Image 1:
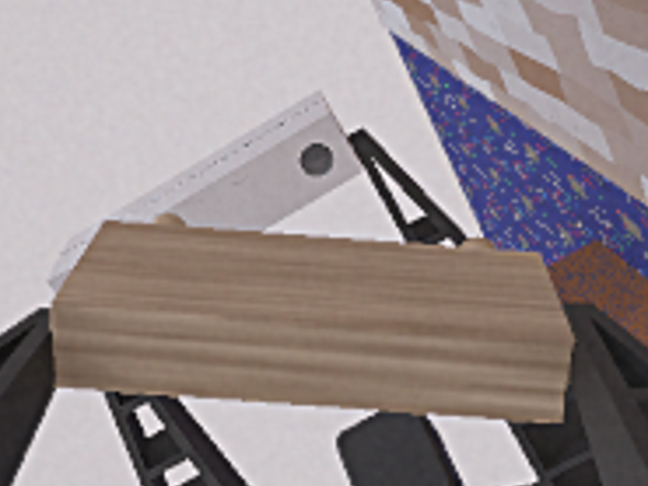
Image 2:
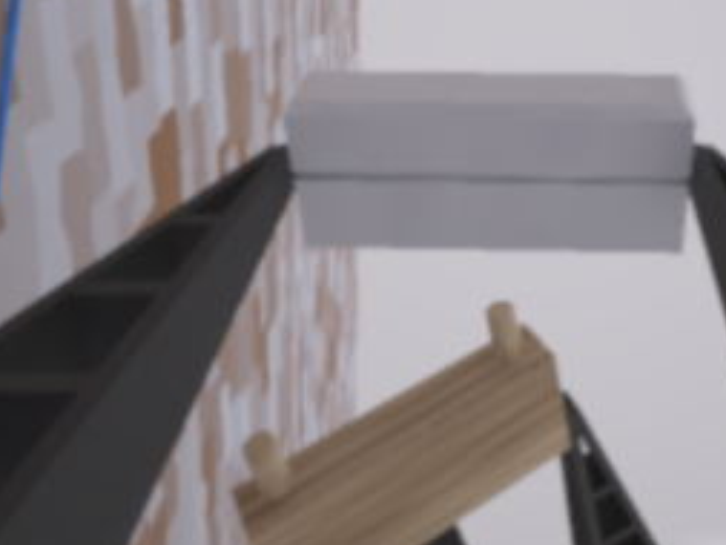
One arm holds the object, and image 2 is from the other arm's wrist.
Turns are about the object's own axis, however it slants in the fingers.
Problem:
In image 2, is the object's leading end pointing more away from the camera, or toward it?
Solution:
Toward

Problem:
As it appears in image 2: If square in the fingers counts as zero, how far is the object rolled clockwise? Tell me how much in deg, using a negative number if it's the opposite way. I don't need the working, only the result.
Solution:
-5

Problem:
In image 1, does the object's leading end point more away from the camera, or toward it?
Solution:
Away
